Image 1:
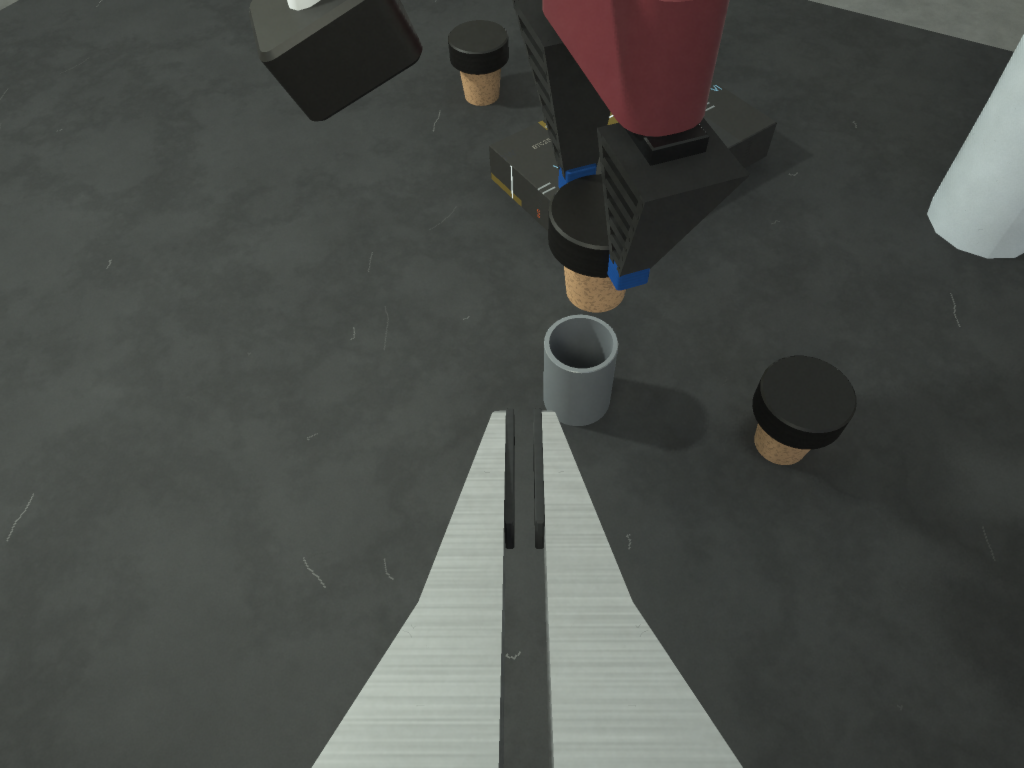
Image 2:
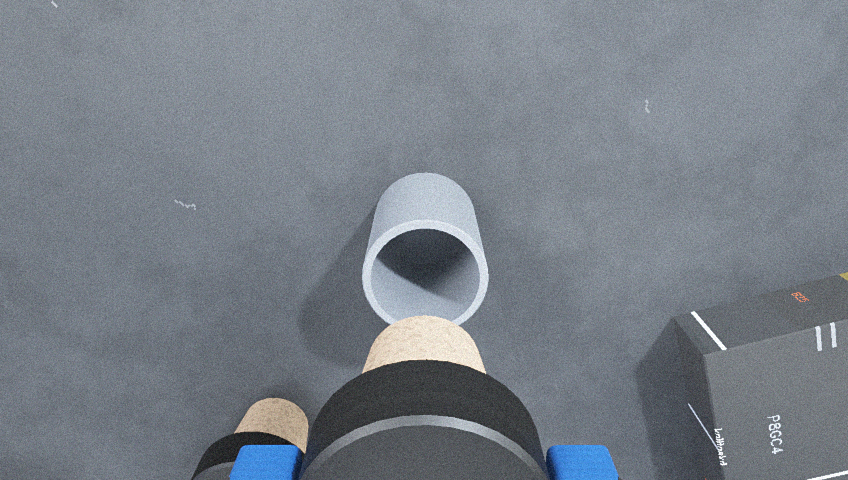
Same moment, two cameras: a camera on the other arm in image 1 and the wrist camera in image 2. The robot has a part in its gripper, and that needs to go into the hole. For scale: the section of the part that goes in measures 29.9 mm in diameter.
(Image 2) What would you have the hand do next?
Move the part 5 mm toward the viewer. Then slide it straight in.
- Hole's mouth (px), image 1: [581, 342]
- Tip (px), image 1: [595, 290]
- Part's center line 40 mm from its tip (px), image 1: [602, 220]
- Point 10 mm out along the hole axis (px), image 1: [582, 329]
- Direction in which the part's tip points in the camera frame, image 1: [0.03, 0.57, 0.82]
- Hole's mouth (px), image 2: [425, 279]
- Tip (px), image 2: [424, 365]
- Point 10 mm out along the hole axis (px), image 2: [425, 296]
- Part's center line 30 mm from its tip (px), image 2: [424, 458]
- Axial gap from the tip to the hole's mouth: 35 mm
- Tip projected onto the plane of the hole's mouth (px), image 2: [424, 294]
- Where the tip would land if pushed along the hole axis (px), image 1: [590, 340]
